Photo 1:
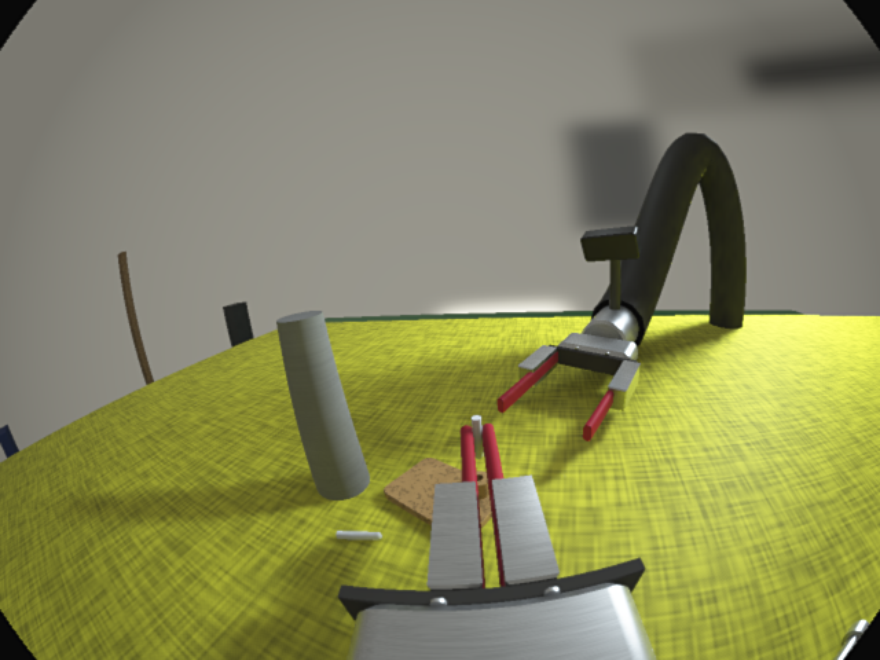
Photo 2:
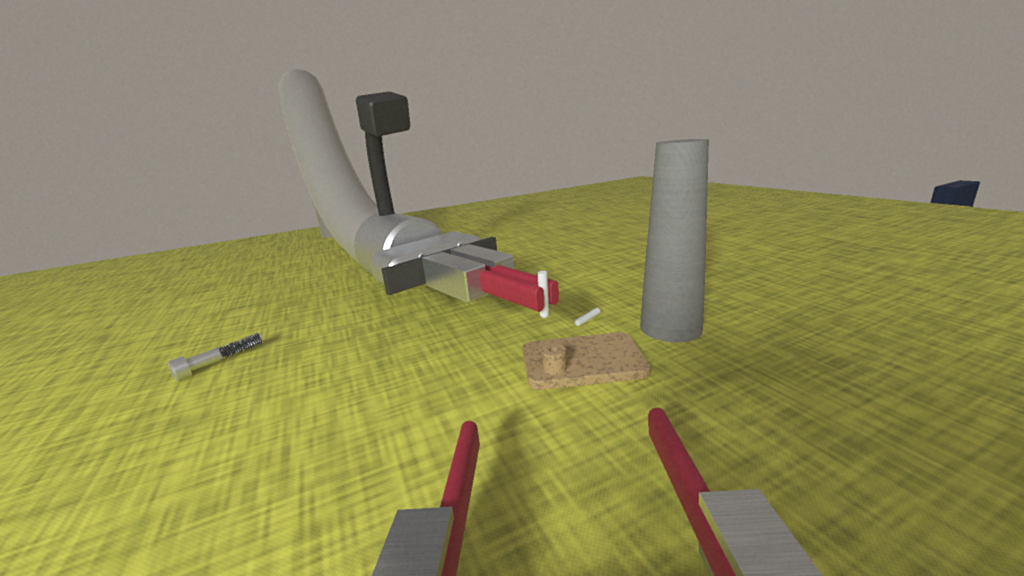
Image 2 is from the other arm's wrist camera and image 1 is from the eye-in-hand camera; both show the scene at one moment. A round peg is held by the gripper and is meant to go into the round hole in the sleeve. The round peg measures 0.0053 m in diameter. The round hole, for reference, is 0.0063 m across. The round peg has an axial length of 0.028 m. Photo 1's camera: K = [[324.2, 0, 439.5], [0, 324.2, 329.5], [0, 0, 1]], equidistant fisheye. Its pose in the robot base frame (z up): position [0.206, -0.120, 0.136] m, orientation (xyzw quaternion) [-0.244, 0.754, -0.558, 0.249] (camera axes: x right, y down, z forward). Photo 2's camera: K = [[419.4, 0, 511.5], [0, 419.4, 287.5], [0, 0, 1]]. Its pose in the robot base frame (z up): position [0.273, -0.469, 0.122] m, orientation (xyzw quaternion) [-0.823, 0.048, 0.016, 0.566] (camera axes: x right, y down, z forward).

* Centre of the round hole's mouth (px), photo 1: x=478, y=477
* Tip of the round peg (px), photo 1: x=479, y=458
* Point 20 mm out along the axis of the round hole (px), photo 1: x=476, y=453
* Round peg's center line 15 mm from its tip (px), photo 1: x=477, y=437
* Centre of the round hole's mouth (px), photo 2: x=553, y=349
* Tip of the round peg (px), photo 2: x=544, y=317
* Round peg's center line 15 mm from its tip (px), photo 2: x=543, y=294
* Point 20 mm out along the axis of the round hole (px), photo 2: x=552, y=319
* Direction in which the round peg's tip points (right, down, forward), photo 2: [0.07, 0.93, 0.36]
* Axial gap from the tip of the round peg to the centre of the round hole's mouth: 20.2 mm
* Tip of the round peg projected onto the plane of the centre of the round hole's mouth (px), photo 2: x=546, y=347
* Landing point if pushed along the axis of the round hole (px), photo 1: x=480, y=482

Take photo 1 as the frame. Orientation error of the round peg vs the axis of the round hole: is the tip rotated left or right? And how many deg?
0°
